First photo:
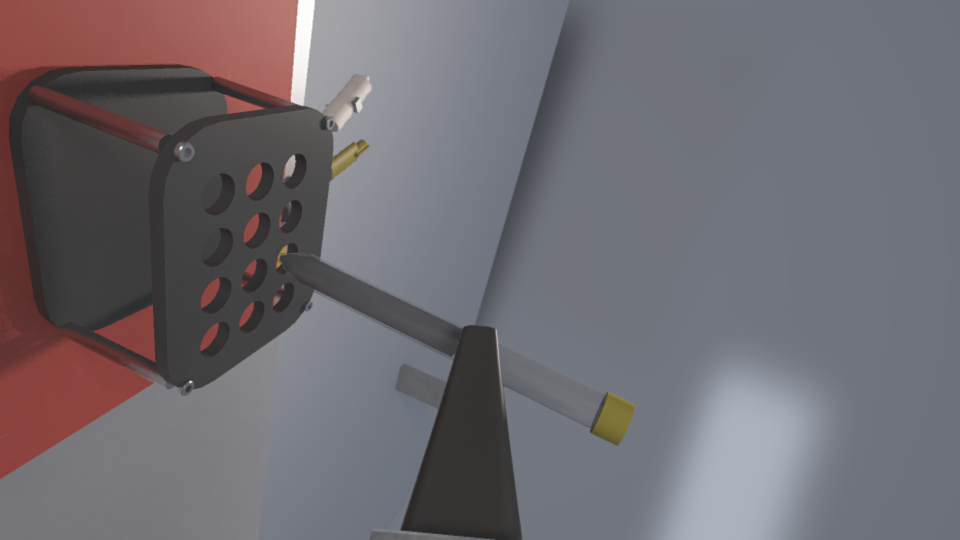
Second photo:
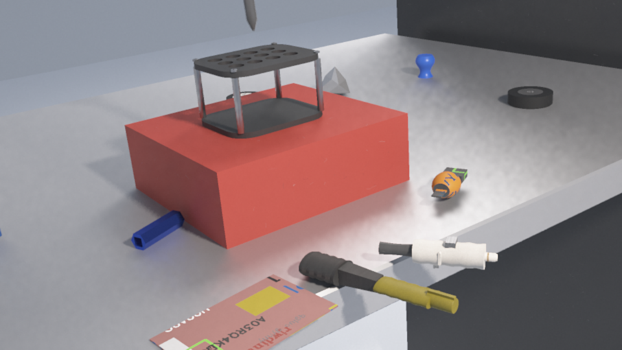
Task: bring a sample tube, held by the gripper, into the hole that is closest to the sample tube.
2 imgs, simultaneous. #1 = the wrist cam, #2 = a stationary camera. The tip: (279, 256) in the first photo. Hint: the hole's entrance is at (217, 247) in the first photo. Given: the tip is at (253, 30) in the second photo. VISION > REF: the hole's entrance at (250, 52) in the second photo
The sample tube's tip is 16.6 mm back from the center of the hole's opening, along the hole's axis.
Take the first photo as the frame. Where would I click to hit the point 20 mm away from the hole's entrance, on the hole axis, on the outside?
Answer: (279, 273)
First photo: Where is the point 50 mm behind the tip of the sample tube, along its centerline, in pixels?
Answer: (441, 335)
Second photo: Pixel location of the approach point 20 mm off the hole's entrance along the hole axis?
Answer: (247, 26)
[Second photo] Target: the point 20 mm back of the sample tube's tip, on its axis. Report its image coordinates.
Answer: (249, 4)
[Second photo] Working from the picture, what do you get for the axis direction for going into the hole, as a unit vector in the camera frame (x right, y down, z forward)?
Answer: [0.08, 0.93, 0.36]
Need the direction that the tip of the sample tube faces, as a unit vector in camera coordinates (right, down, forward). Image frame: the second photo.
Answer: [0.13, 0.92, 0.37]
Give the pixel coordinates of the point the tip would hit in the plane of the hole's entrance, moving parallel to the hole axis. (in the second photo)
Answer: (255, 52)
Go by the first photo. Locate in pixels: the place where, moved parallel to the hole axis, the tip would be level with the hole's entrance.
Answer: (229, 235)
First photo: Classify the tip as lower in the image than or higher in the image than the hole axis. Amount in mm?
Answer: Higher, 4.2 mm
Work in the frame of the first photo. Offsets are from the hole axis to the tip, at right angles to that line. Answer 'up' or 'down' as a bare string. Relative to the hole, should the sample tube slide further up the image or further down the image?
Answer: down
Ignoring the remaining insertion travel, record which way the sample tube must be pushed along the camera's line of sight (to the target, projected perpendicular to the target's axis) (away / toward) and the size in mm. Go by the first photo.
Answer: Toward, 2.1 mm
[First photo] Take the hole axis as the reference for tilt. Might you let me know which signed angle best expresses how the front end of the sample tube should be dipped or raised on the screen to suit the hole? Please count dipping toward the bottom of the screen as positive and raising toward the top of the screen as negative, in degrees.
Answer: +2.9°
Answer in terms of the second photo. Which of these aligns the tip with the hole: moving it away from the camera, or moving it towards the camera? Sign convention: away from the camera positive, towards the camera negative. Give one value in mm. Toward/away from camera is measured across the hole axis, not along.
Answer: 2.4
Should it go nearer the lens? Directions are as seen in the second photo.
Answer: No
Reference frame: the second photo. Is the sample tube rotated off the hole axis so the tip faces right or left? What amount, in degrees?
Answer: Right, 2.9°
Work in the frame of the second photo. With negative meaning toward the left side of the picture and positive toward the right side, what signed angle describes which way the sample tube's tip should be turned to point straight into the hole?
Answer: -2.9°
